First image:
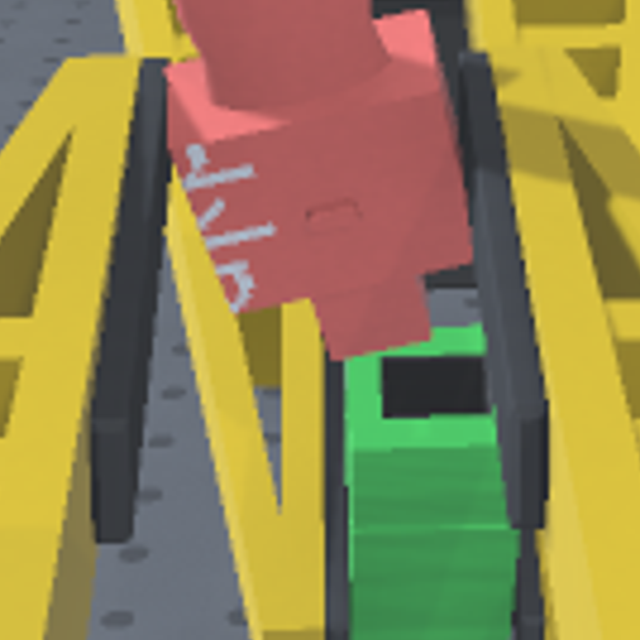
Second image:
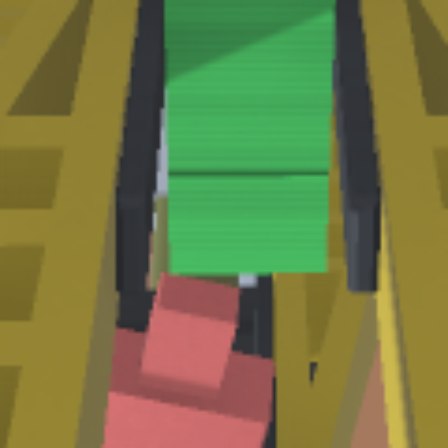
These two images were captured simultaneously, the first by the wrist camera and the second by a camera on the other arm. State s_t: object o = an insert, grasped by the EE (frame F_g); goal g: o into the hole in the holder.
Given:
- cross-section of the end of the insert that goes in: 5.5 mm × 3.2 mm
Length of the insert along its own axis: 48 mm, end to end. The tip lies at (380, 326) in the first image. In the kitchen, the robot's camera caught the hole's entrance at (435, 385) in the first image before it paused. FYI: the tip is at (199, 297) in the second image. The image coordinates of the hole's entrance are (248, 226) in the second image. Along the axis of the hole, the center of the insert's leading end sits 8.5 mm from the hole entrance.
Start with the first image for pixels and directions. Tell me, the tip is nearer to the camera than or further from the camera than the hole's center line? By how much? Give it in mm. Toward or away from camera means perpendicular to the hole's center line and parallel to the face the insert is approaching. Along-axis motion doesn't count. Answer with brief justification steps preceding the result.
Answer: Tip at (380, 326), hole at (435, 385)
Gap along the axis ≈ 8.5 mm
Pushed straight in, it lands at (378, 414)
Its miss has a component of 30.5 px nearer to the camera
Scale that way ≈ 16.27 px/mm
Offset = 30.5 / 16.27 = 1.9 mm
So: 1.9 mm nearer
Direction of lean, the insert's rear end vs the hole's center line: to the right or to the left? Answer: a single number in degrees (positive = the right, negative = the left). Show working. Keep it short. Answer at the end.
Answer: Tip at (380, 326)
20 mm back along its center line: (301, 85)
If it were straight, that would be at (384, 85)
The difference has a component of 82.6 px to the left
At about 20.59 px/mm, that's 82.6 / 20.59 = 4.0 mm
Its rear end leans asin(4.0 / 20) = 12° that way, so its tip points to the right
So: -12
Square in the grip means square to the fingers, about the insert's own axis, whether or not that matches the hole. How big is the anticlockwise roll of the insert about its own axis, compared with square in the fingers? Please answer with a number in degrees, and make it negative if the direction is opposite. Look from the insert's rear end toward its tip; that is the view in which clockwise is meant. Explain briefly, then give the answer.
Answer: Across its tip, its midline runs from (329, 337) to (430, 315)
Square in the fingers, that would run from (329, 334) to (430, 318)
So it's rolled about 4° anticlockwise
So: +4
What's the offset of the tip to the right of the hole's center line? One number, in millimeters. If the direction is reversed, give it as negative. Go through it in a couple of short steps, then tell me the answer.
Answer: Tip at (380, 326), hole at (435, 385)
Gap along the axis ≈ 8.5 mm
Pushed straight in, it lands at (378, 414)
Its miss has a component of 55.9 px to the left
Scale that way ≈ 17.68 px/mm
Offset = 55.9 / 17.68 = 3.2 mm
So: -3.2
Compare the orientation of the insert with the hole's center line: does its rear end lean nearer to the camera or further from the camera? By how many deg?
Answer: 0°
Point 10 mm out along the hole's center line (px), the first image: (440, 281)
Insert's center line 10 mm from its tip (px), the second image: (171, 399)
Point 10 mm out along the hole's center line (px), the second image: (247, 334)
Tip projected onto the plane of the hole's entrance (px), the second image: (198, 206)
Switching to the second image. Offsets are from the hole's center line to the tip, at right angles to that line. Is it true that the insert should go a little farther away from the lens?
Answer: No
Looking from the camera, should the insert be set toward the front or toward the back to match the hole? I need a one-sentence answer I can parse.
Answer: It should be set toward the front.
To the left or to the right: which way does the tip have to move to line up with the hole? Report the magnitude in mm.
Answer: 3.3 mm right
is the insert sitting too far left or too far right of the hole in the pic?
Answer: too far left
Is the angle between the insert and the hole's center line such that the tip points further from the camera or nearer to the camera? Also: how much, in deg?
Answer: 1° further
